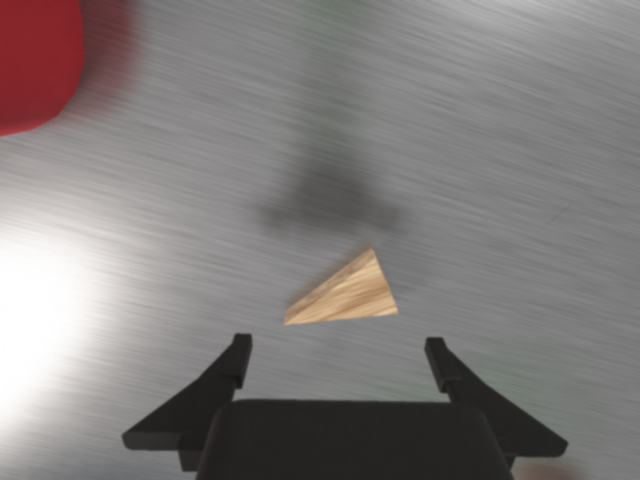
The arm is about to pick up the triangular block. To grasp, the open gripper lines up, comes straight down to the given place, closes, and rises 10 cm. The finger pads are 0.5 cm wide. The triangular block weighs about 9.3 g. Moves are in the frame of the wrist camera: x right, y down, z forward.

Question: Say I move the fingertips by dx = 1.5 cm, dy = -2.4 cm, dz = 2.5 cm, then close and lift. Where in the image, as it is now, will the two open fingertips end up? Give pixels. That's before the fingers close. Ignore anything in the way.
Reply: [293, 277] and [440, 280]

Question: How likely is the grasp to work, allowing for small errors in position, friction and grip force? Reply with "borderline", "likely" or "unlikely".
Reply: unlikely
